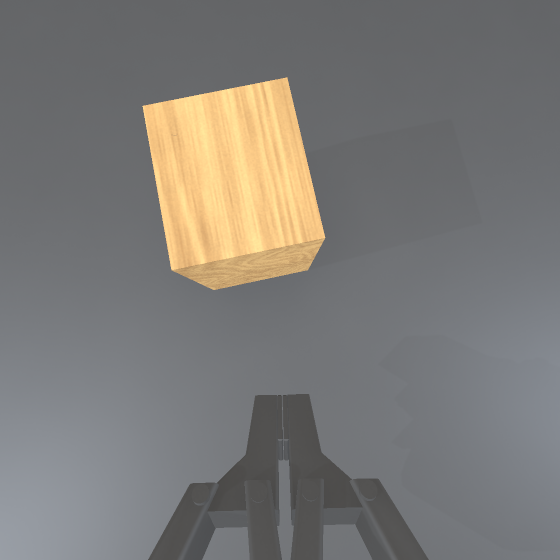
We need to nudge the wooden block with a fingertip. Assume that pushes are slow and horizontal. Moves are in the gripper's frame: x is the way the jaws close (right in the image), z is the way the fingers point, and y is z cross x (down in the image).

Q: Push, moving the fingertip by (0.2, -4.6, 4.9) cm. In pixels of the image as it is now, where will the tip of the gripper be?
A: (283, 219)

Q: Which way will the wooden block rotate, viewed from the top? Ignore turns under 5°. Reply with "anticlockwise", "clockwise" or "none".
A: anticlockwise

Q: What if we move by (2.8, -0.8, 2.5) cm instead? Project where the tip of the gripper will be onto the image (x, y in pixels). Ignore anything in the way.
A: (352, 333)

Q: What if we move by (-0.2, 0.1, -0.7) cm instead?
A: (275, 427)
